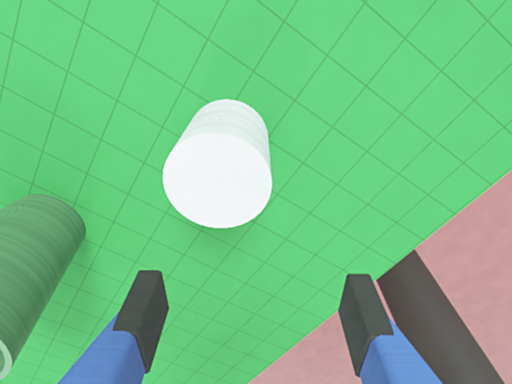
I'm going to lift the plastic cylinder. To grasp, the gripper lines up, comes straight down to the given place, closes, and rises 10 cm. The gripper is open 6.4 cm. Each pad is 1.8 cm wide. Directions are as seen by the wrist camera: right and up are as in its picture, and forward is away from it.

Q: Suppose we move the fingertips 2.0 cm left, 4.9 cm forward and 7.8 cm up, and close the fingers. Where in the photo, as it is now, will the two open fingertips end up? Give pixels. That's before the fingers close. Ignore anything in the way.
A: [157, 112] and [277, 115]

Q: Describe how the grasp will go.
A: It slips out as the fingers close.
